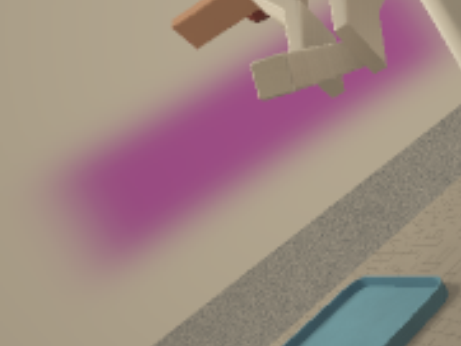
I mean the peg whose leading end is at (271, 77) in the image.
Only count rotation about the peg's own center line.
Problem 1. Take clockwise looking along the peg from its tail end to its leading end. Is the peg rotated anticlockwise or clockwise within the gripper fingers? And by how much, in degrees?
13° anticlockwise
